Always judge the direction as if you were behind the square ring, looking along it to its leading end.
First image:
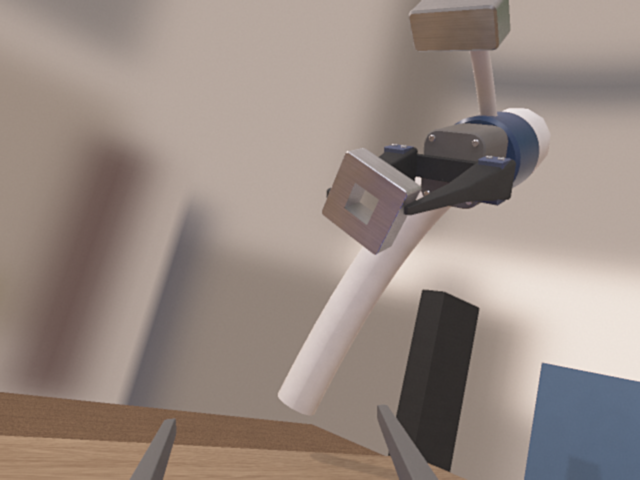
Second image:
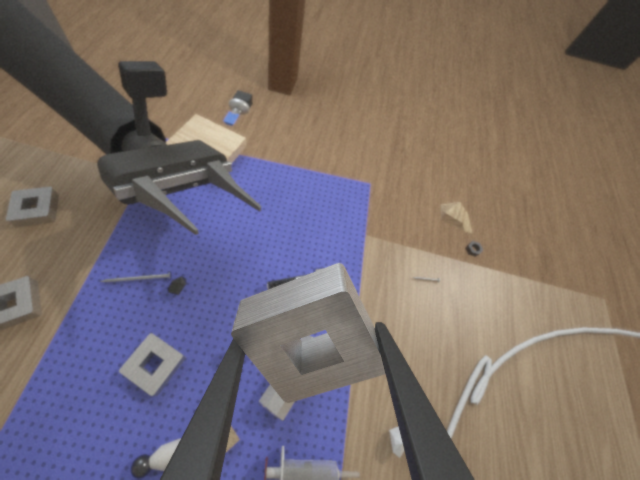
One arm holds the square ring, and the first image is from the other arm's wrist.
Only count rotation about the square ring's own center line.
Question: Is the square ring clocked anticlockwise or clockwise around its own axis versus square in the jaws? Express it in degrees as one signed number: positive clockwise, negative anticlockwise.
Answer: -23.6
